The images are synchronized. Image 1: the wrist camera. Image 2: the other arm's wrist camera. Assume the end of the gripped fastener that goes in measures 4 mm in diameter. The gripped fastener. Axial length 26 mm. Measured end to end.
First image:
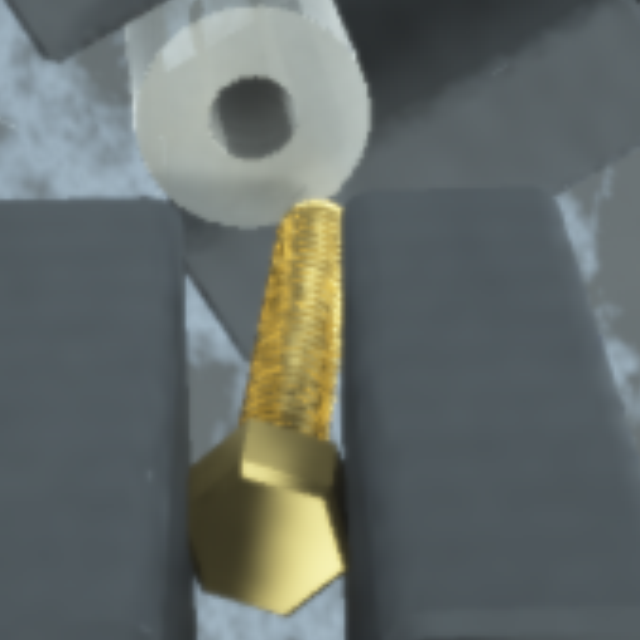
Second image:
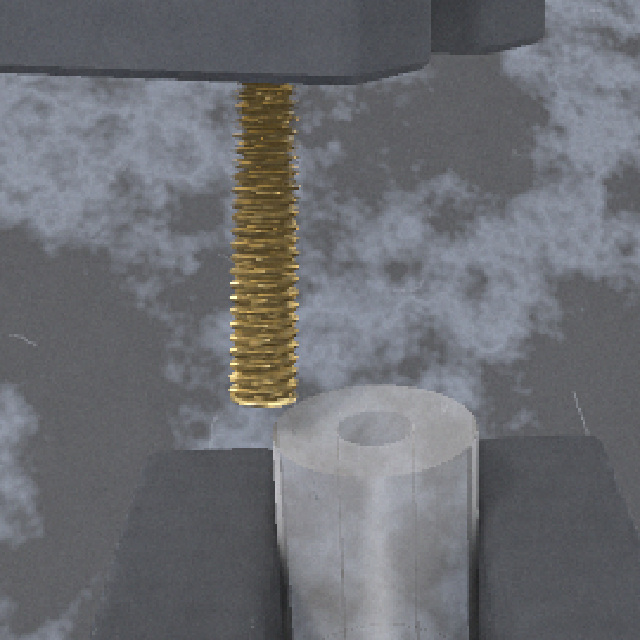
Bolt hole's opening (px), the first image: (253, 118)
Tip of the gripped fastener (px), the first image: (317, 233)
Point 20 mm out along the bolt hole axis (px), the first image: (297, 291)
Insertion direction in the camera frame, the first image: [-0.11, -0.23, 0.97]
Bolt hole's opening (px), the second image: (375, 428)
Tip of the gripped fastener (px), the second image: (263, 399)
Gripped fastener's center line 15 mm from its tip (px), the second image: (266, 136)
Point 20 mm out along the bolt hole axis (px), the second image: (364, 85)
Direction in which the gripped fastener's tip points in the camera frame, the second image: [-0.02, 0.99, 0.12]
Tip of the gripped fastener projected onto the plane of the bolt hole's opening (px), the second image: (265, 430)
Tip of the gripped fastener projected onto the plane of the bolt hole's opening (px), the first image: (312, 218)

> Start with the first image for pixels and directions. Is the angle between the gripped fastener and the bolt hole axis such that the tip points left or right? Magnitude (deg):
Right, 11.7 deg

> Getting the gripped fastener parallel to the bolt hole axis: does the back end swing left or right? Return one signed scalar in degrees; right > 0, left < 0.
+11.7

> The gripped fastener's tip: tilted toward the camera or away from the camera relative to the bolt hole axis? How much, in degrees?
Toward, 0.4 deg

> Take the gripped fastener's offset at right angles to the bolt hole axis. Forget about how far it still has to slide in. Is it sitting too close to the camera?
No

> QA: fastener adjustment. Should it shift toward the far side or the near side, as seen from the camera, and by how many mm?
Near side, 6 mm
